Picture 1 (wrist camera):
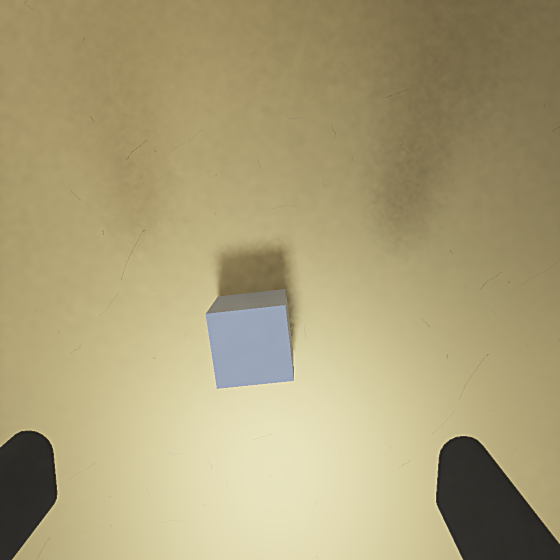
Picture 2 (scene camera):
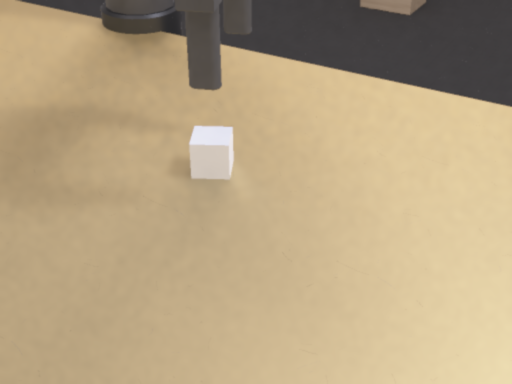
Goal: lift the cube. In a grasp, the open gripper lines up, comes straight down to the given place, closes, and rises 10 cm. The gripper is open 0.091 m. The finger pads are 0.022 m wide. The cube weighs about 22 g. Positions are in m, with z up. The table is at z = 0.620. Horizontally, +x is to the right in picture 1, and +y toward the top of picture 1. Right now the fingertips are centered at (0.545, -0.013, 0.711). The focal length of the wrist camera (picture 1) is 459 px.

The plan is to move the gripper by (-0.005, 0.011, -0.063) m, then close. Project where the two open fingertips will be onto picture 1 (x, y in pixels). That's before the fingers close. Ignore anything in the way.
(124, 342) and (369, 345)

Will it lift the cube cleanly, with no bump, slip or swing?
No.

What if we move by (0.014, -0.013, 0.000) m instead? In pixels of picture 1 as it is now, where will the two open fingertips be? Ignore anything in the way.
(119, 518) and (491, 524)

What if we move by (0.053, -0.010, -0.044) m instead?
(280, 423) and (552, 426)
